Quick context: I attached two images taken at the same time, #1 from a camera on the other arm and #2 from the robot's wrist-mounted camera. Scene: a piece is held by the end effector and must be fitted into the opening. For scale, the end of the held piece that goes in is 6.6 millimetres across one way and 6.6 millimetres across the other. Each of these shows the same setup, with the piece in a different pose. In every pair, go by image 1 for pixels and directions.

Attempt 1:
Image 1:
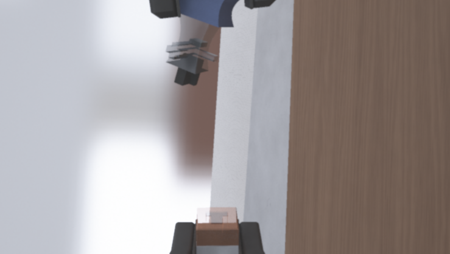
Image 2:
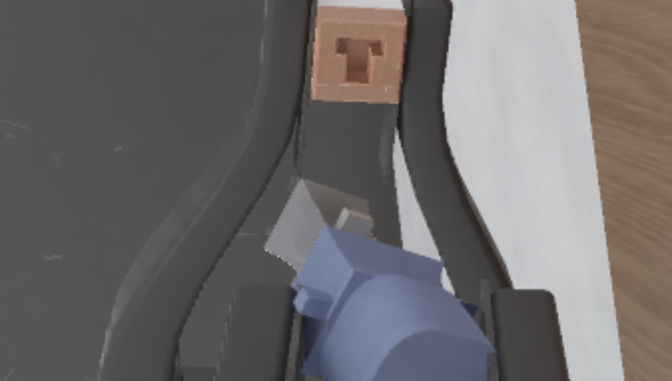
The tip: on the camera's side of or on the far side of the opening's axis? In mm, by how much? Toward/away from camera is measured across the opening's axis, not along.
Far side, 0.5 mm
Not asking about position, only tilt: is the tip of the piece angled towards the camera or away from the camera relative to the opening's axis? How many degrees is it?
Away, 1 degree
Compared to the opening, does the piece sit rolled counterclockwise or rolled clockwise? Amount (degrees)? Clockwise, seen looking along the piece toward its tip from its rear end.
Clockwise, 24 degrees
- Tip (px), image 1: (182, 82)
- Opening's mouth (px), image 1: (217, 217)
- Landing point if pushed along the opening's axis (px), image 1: (186, 217)

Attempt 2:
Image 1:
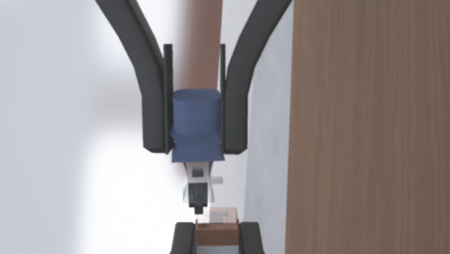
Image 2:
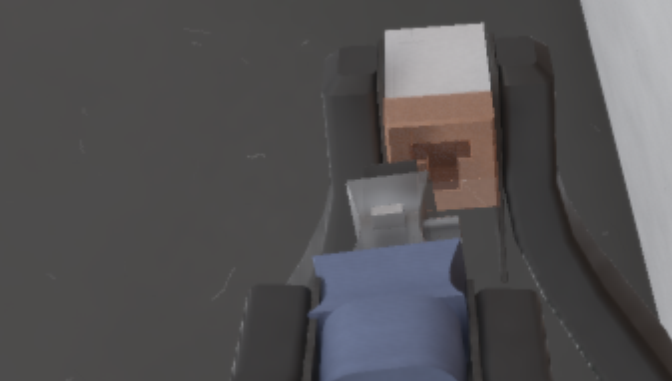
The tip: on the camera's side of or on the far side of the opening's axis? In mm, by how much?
Far side, 0.2 mm
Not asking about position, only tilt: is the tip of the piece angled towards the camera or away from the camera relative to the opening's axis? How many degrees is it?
0 degrees
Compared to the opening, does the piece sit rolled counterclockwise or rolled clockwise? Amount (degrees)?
Counterclockwise, 4 degrees
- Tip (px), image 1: (198, 209)
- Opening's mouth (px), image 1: (217, 217)
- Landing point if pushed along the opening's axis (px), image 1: (198, 217)

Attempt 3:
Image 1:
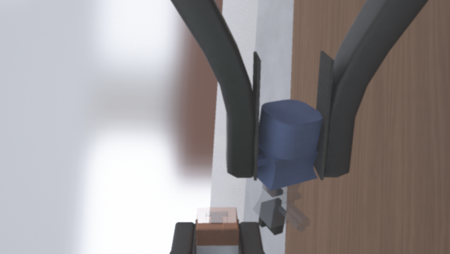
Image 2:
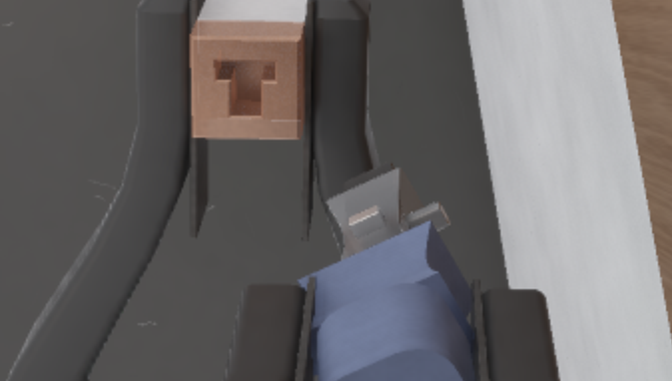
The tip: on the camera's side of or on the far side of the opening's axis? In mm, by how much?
Camera's side, 10.4 mm
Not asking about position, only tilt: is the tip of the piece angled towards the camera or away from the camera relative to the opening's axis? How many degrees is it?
Away, 7 degrees
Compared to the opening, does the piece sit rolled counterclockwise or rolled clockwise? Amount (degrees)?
Counterclockwise, 27 degrees
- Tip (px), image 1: (272, 227)
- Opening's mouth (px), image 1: (217, 217)
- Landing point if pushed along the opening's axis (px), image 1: (272, 237)

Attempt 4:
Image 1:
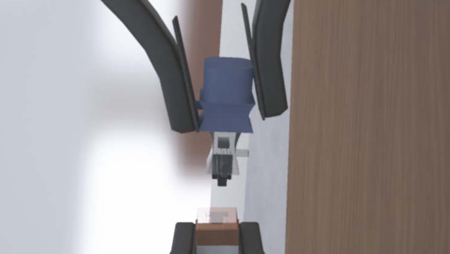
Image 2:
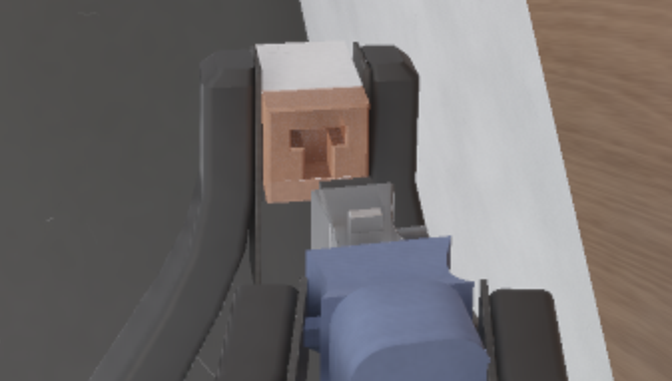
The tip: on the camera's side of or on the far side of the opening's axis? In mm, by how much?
0.0 mm
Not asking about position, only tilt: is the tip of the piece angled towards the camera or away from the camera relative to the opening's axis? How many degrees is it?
Away, 3 degrees
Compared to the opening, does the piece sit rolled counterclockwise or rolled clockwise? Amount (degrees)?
0 degrees
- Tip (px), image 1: (221, 181)
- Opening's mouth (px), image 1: (217, 217)
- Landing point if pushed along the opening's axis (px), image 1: (221, 217)

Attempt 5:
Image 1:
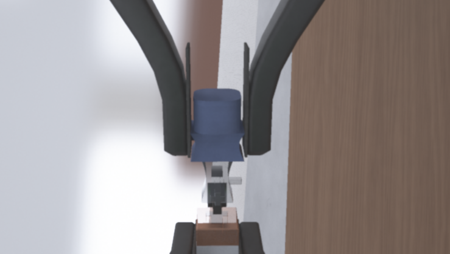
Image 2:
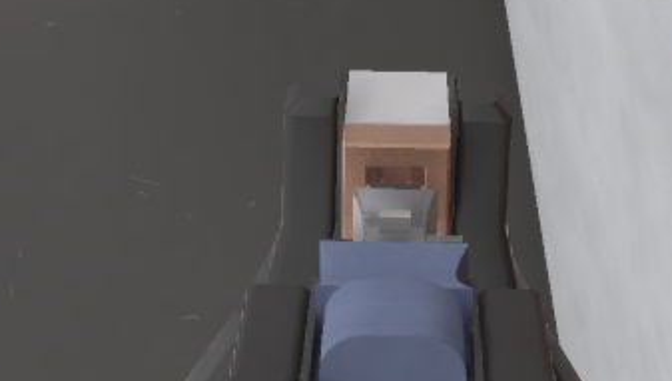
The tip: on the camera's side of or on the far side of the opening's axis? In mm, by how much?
0.0 mm
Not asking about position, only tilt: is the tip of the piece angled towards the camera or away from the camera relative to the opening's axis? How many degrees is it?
0 degrees
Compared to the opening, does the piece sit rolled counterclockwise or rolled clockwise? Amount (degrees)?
0 degrees
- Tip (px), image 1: (217, 209)
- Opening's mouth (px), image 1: (217, 217)
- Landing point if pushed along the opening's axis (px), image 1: (217, 217)

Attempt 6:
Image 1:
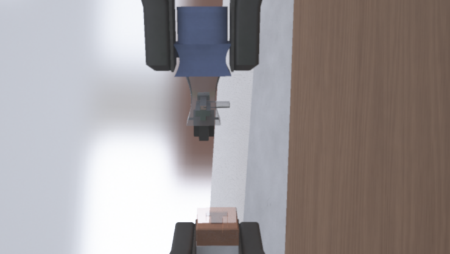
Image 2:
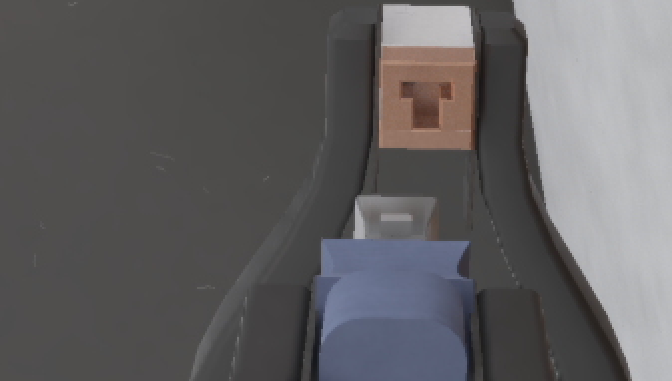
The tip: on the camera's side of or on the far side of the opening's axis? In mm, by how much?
Camera's side, 2.1 mm
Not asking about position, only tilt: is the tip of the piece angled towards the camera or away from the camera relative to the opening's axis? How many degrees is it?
Towards, 5 degrees
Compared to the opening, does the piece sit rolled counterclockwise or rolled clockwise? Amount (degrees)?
0 degrees
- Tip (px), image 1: (204, 137)
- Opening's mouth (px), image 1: (217, 217)
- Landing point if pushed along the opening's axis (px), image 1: (204, 220)
